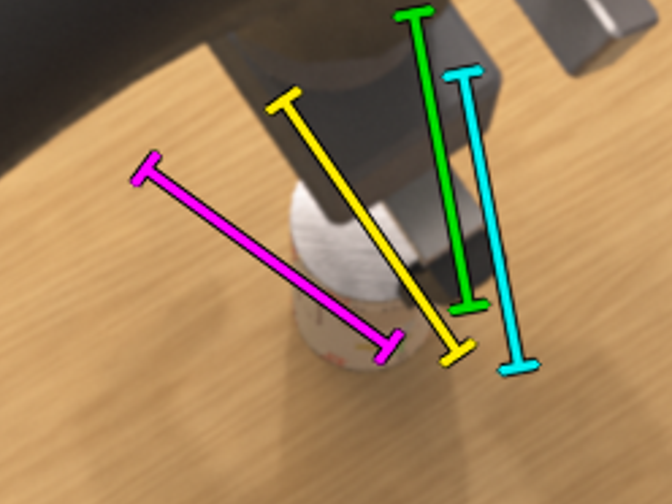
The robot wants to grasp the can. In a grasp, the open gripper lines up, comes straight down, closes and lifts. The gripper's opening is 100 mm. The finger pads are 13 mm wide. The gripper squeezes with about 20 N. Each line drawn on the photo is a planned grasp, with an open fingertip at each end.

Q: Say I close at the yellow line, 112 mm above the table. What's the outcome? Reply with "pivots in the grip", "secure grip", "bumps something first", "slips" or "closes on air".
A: secure grip
